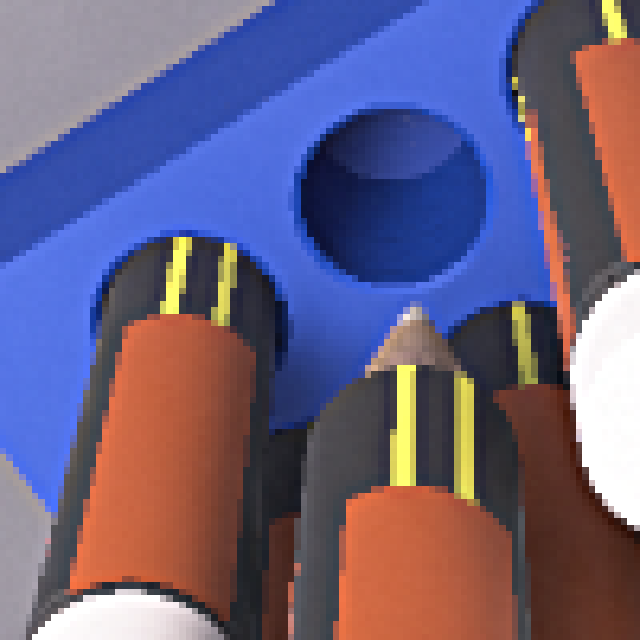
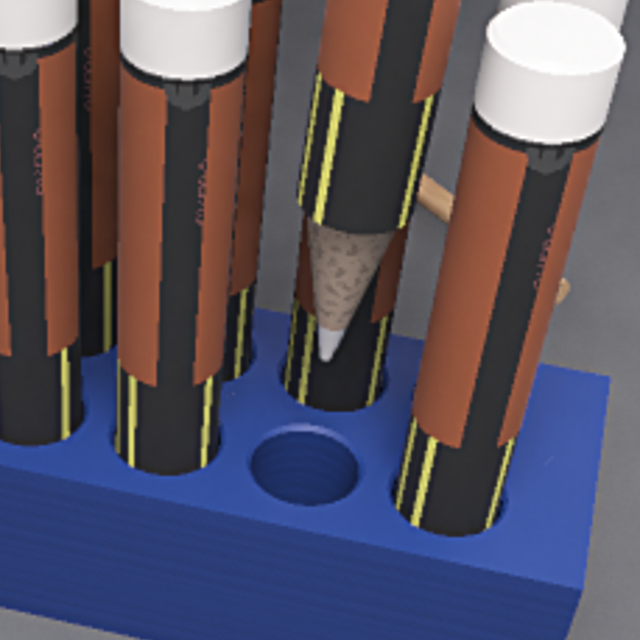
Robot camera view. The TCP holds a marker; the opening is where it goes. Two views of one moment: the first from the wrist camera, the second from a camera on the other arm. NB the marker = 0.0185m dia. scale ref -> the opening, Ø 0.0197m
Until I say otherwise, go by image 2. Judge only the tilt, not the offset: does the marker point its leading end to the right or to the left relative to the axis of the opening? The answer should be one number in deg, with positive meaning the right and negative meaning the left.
-2

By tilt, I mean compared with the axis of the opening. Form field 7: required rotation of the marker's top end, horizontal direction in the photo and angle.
Left, 2°

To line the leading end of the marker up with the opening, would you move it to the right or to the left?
Left

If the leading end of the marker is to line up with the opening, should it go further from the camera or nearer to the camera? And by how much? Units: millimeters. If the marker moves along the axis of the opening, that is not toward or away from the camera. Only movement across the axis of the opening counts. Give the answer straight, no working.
Nearer, 4.1 mm

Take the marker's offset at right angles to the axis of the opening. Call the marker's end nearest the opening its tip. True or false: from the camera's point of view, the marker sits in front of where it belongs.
False

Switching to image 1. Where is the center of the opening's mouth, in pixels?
(394, 201)

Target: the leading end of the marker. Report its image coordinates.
(416, 313)

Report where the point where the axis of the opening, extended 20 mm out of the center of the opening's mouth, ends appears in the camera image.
(396, 272)

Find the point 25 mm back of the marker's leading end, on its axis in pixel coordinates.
(413, 428)

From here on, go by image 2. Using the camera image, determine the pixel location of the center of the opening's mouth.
(305, 464)

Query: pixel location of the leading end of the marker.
(325, 356)

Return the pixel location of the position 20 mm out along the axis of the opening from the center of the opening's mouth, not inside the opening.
(317, 378)

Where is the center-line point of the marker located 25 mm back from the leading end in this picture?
(349, 234)

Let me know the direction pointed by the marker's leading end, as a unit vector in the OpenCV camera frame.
[-0.08, 0.65, 0.76]

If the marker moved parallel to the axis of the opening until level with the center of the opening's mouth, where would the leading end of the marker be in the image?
(312, 449)

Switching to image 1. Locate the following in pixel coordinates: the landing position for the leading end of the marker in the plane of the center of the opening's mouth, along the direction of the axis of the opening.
(412, 235)
